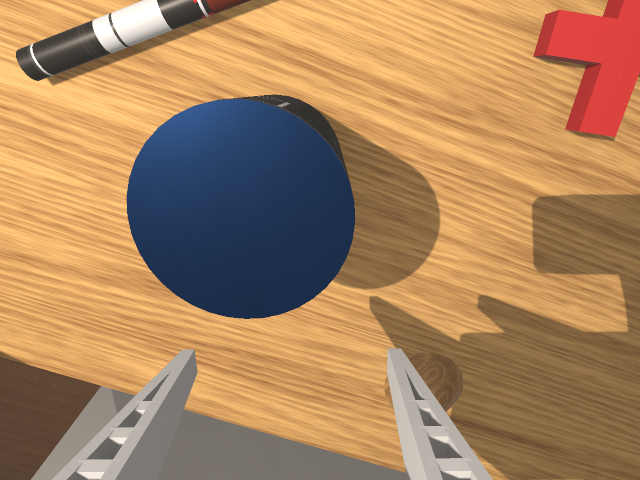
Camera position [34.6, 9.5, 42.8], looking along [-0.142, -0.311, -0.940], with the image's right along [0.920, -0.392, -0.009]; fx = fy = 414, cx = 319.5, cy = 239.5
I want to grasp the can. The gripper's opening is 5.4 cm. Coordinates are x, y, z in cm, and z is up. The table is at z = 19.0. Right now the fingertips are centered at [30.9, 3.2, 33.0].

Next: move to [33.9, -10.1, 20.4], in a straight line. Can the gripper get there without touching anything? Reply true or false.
true
